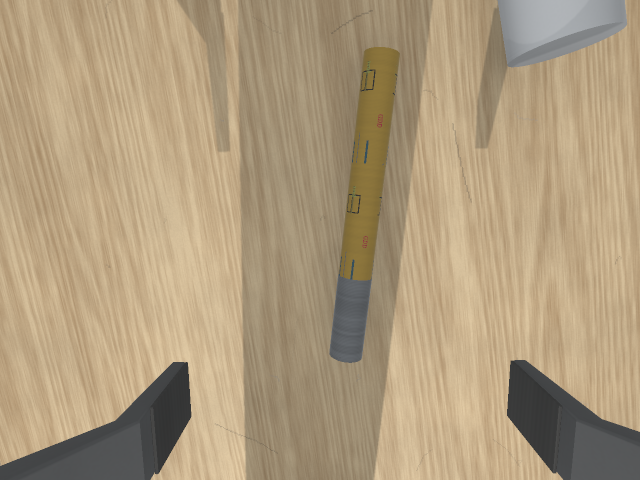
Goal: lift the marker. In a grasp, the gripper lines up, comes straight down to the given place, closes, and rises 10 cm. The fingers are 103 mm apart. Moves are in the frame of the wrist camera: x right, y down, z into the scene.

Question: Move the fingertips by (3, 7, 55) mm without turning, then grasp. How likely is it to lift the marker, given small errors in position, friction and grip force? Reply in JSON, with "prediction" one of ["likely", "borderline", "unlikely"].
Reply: {"prediction": "unlikely"}
